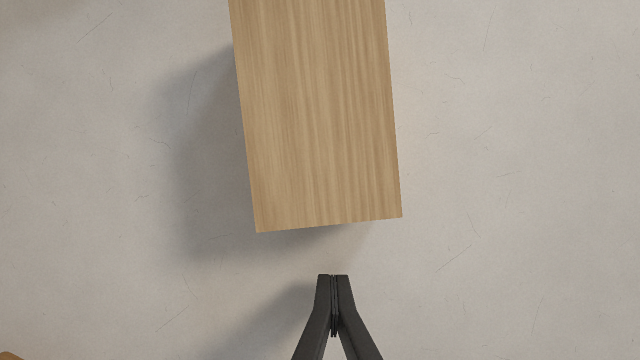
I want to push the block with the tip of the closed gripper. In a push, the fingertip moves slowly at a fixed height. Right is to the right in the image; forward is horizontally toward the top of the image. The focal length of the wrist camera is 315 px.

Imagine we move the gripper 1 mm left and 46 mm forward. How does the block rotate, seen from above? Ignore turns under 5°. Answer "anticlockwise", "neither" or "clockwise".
neither
